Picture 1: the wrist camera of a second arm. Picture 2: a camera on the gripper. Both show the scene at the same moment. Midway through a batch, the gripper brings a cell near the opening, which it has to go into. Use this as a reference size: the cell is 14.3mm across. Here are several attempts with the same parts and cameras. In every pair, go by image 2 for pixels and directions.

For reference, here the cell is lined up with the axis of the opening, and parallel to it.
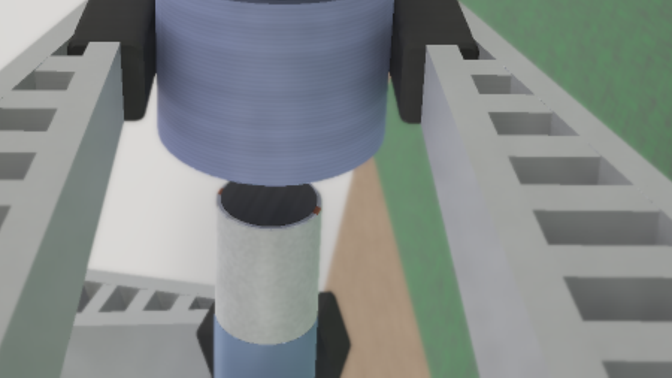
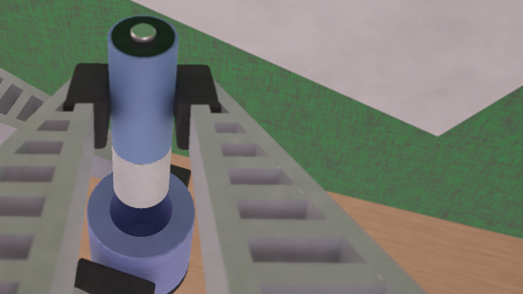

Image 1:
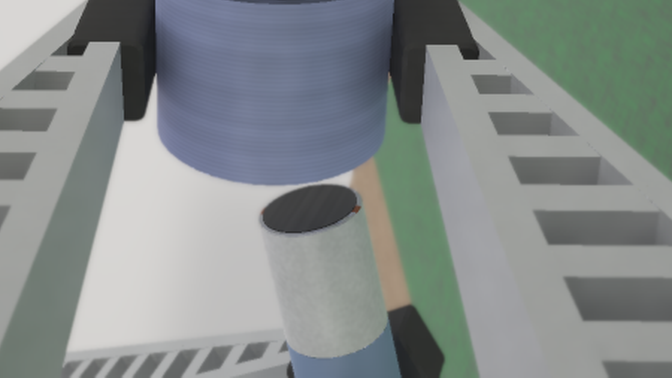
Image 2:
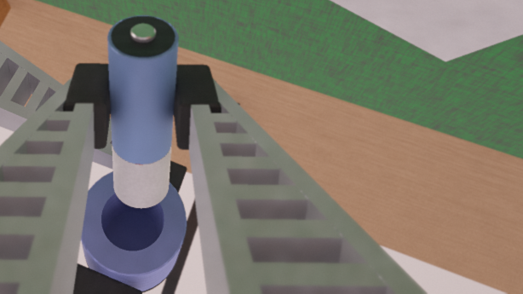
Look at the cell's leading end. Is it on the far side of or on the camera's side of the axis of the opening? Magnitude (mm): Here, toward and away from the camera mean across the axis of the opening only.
5.2 mm to the far side

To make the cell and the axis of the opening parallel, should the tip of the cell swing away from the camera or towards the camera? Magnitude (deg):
15 deg away

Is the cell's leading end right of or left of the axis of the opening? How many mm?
1.5 mm right
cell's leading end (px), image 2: (141, 184)
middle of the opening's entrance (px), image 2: (132, 218)
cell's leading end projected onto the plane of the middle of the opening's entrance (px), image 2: (139, 200)

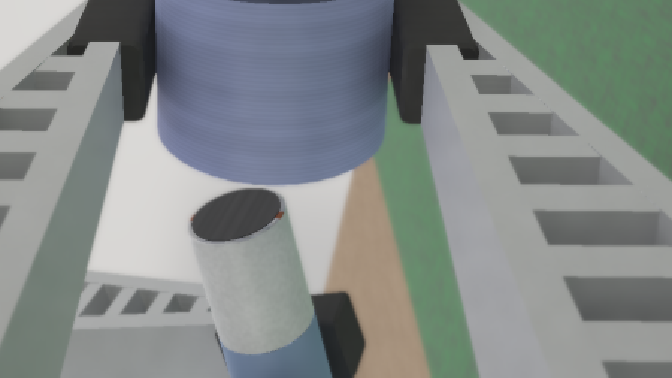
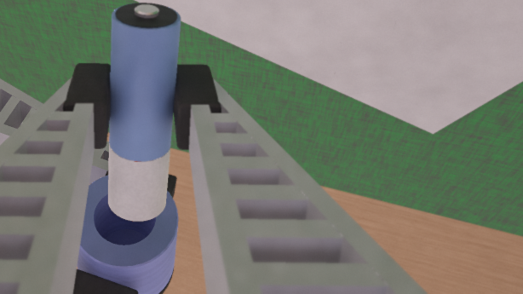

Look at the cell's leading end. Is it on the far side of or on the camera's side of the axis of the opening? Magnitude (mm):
6.0 mm to the camera's side

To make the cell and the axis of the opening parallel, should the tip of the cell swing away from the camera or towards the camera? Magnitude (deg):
15 deg away

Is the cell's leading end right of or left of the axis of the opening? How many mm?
3.2 mm right
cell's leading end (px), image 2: (137, 201)
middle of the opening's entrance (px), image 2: (124, 216)
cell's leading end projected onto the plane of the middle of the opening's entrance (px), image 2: (136, 235)

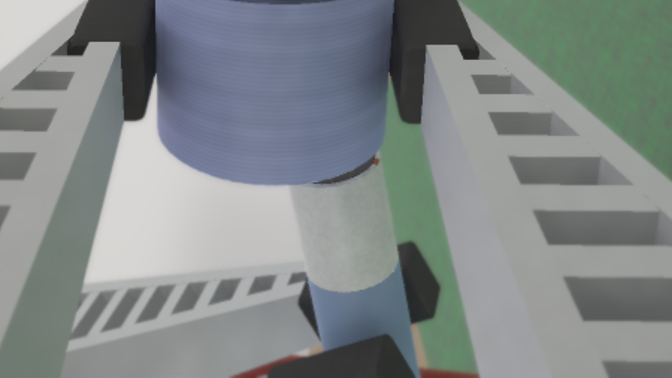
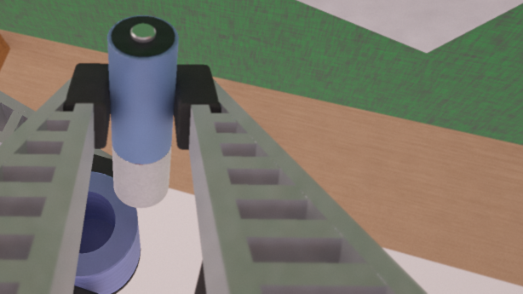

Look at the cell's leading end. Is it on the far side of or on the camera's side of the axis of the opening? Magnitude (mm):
1.3 mm to the far side

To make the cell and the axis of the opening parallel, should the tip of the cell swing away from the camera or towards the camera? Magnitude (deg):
12 deg away

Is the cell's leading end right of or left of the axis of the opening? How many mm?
16.6 mm right
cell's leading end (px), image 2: (141, 184)
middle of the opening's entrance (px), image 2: (84, 221)
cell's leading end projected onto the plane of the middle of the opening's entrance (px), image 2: (142, 203)

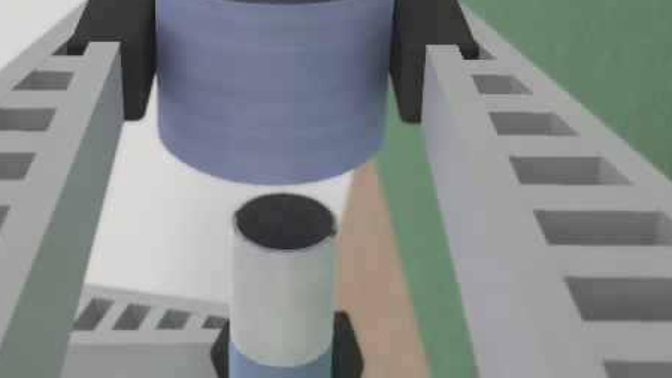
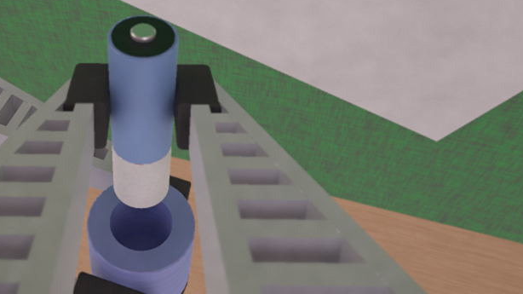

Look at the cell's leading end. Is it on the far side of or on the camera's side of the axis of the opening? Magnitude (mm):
2.3 mm to the far side

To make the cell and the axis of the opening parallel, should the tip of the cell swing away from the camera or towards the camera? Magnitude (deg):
0 deg

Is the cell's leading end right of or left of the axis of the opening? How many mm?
0.2 mm left
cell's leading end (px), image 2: (141, 184)
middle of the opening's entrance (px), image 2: (141, 221)
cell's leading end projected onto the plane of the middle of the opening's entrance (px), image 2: (140, 214)
